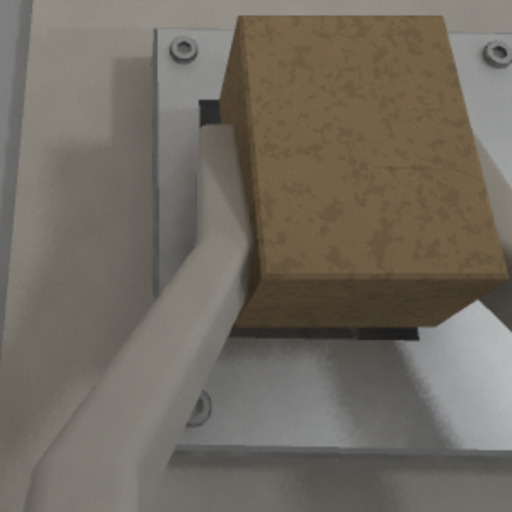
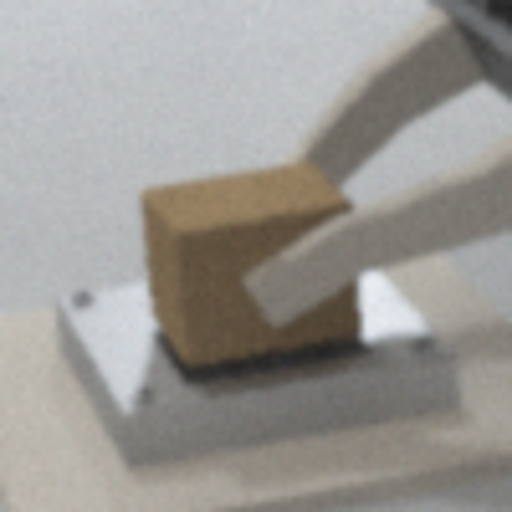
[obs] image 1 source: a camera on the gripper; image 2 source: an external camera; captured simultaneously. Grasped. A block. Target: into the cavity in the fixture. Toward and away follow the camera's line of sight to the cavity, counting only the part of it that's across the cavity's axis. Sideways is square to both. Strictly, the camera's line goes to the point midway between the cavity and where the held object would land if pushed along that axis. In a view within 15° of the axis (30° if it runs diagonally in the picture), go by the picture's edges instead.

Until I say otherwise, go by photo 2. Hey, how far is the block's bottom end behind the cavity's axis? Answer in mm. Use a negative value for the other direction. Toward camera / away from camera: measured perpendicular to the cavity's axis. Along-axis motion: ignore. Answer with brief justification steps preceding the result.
Photo 2: bottom at [256, 327], cavity at [260, 341]
Photo 1: bottom at [318, 205], cavity at [300, 210]
Let g be the gap along the axis, d the offset away from photo 2's camera, and s the offset to the right in photo 2
s ≈ -0.6 mm
In photo 2 it looks 3.1 mm out along the axis: 0.93 g + 0.38 d = 3.1
In photo 1 it looks 2.1 mm across the axis (right is positive): 0.94 d + 0.33 s = 2.1
Solving: g = 2.3 mm, d = 2.4 mm
=> 2.4
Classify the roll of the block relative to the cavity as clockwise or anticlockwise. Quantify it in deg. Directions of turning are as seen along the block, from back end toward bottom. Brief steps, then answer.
Across its bottom, its midline runs from [172, 342] to [339, 312]
Matched to the cavity, that would run from [171, 342] to [339, 312]
So it's rolled about 1° anticlockwise
=> Anticlockwise, 1°
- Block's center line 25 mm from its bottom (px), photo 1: [354, 145]
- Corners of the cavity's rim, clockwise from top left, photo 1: [198, 99], [379, 102], [419, 340], [207, 337]
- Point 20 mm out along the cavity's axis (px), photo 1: [325, 165]
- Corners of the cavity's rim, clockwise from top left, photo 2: [150, 331], [330, 299], [374, 353], [186, 386]
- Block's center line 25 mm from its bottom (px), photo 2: [246, 215]
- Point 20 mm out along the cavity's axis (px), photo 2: [253, 252]
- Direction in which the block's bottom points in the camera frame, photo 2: [0.08, 0.96, 0.28]
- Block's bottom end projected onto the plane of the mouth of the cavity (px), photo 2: [257, 337]
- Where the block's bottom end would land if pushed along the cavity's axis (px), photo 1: [315, 210]
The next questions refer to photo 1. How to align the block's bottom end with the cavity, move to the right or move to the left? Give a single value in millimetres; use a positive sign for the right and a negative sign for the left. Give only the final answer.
-2.1
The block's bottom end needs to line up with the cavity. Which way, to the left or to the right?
Left
